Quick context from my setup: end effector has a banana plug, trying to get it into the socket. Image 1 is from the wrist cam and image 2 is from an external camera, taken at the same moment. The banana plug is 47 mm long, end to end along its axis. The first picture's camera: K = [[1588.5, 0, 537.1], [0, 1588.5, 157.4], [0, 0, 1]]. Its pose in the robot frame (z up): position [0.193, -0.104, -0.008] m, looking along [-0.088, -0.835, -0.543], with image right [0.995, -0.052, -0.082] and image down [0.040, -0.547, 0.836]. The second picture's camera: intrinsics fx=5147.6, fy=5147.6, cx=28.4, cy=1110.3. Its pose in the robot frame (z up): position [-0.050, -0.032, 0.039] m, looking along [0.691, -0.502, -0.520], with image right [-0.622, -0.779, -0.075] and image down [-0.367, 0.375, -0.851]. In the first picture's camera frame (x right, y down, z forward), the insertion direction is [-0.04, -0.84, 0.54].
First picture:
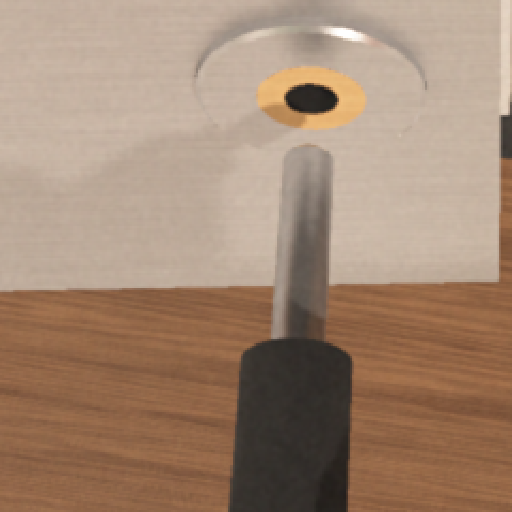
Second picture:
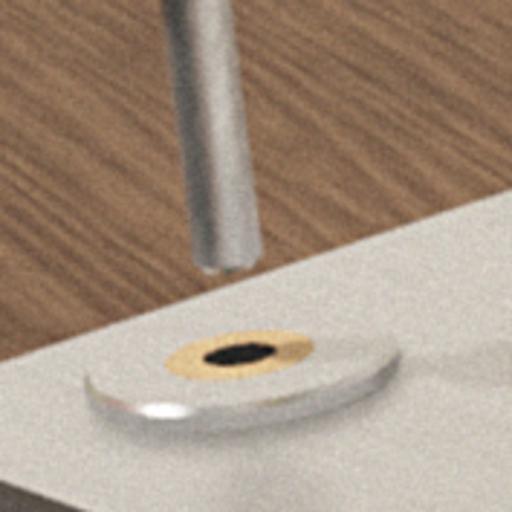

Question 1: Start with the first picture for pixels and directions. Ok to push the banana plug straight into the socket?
Yes. It's lined up and straight, so guide it straight in.
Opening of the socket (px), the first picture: (311, 98)
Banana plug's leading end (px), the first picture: (309, 154)
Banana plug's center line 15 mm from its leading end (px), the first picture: (299, 325)
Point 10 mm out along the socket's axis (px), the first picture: (306, 205)
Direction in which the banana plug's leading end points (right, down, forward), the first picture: [-0.03, -0.84, 0.54]
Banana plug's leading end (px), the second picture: (228, 267)
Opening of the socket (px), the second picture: (239, 355)
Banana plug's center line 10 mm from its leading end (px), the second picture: (207, 96)
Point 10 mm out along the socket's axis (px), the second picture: (218, 187)
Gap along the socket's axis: 5 mm
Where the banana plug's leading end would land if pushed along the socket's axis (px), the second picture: (239, 354)
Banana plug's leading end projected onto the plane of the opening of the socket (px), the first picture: (311, 99)
